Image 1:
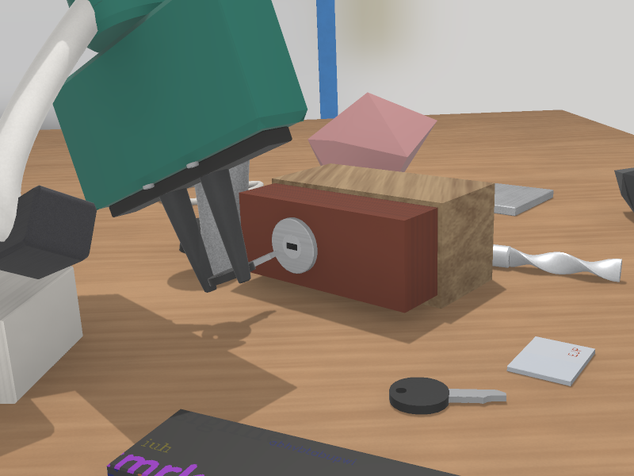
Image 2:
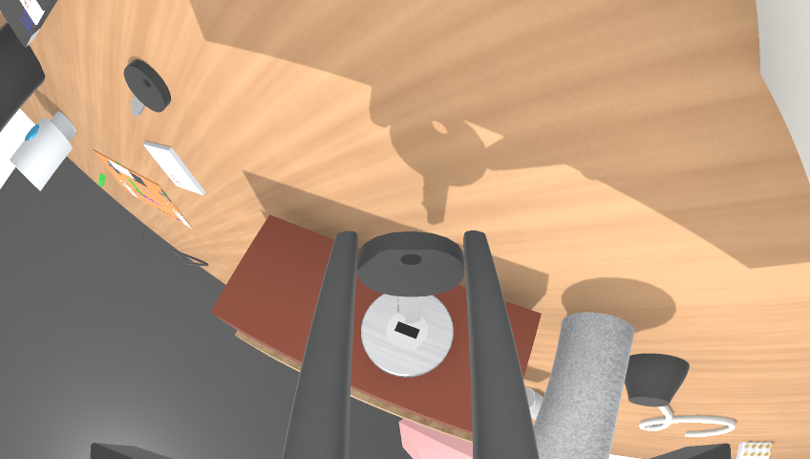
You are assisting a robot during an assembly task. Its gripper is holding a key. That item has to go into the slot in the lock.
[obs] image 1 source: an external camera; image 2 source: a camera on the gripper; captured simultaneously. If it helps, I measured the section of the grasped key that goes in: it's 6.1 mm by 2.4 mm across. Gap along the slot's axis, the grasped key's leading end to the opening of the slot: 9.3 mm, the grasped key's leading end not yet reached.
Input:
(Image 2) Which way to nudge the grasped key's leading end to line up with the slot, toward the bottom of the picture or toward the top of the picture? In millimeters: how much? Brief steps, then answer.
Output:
Leading end at (409, 319), slot at (407, 330)
Gap along the axis ≈ 9.3 mm
Pushed straight in, it lands at (409, 328)
Its miss has a component of 1.5 px toward the top of the picture
Scale that way ≈ 3.25 px/mm
Offset = 1.5 / 3.25 = 0.5 mm
So: 0.5 mm down
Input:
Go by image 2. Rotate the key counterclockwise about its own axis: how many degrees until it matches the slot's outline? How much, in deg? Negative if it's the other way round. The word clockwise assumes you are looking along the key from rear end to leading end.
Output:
-22
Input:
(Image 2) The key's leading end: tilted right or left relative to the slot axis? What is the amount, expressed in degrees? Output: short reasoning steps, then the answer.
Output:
Leading end at (409, 319)
30 mm back along its center line: (410, 268)
If it were straight, that would be at (408, 276)
The difference has a component of 2.6 px right
At about 5.07 px/mm, that's 2.6 / 5.07 = 0.5 mm
Its rear end leans asin(0.5 / 30) = 1° that way, so its leading end points left
So: 1° left
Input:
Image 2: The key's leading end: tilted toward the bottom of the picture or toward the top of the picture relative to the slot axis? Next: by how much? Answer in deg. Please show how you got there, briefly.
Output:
Leading end at (409, 319)
30 mm back along its center line: (410, 268)
If it were straight, that would be at (408, 276)
The difference has a component of 8.5 px toward the top of the picture
At about 4.64 px/mm, that's 8.5 / 4.64 = 1.8 mm
Its rear end leans asin(1.8 / 30) = 3° that way, so its leading end points toward the bottom of the picture
So: 3° down
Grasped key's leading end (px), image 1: (277, 252)
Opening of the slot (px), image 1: (291, 246)
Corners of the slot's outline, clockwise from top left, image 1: (286, 242), (297, 244), (297, 250), (286, 248)
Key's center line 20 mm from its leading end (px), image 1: (247, 266)
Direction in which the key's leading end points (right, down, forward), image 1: [0.64, -0.30, 0.71]
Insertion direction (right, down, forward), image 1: [0.65, -0.24, 0.73]
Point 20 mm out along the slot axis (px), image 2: (406, 309)
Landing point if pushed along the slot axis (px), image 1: (291, 247)
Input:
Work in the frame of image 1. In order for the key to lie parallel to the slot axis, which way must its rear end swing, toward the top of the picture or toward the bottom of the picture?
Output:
Up
